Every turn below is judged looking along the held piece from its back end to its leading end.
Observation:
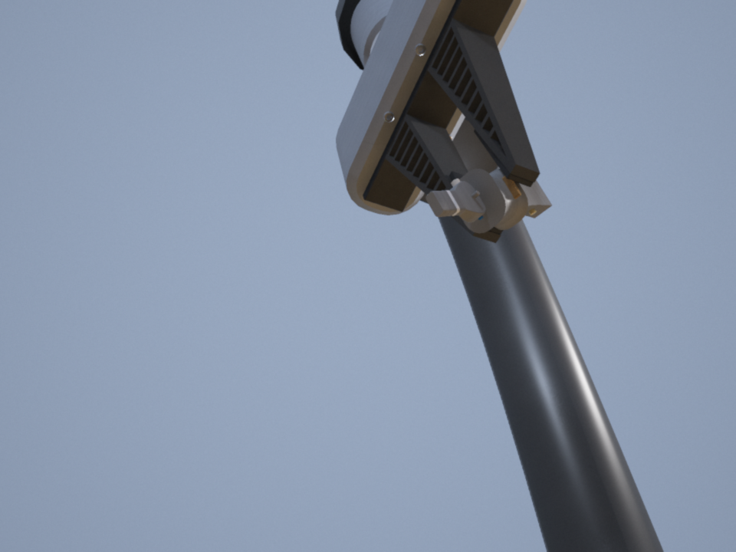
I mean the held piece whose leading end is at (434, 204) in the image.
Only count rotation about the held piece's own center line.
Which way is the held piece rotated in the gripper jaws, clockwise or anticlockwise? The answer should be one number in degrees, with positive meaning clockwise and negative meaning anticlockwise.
-21
